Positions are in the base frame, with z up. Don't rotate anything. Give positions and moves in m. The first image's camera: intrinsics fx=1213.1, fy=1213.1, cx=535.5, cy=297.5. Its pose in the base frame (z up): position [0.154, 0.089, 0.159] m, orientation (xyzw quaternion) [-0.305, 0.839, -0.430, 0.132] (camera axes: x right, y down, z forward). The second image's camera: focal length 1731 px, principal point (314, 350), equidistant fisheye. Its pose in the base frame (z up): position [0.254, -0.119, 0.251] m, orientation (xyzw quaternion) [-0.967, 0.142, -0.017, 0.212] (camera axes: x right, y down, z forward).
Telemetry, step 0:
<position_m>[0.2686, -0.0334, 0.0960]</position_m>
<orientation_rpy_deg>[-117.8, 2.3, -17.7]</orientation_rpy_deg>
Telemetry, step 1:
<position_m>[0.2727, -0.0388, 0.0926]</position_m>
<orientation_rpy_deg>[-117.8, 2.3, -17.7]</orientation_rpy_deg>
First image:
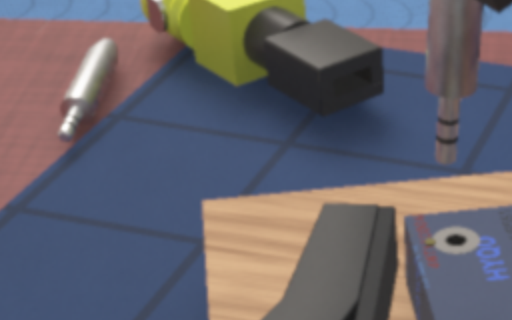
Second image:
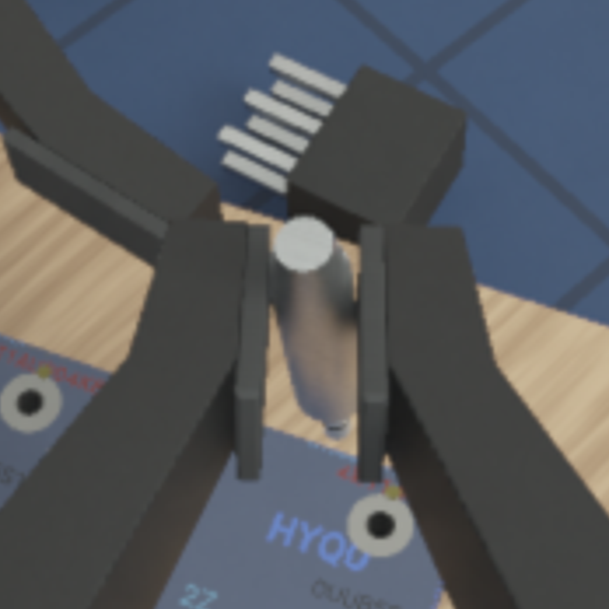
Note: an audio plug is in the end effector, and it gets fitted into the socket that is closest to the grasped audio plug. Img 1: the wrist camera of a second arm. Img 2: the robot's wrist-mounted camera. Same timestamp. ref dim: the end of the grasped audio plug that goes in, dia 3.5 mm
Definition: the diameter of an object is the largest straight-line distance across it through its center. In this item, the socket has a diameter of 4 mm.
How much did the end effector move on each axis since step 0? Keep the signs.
[0.0041, -0.0054, -0.0034]
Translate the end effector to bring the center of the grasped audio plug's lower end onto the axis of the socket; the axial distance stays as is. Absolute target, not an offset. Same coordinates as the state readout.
[0.2763, -0.0455, 0.0926]
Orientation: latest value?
[-117.8, 2.3, -17.7]
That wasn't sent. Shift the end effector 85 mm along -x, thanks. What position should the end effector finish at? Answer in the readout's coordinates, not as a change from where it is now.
[0.1877, -0.0388, 0.0926]
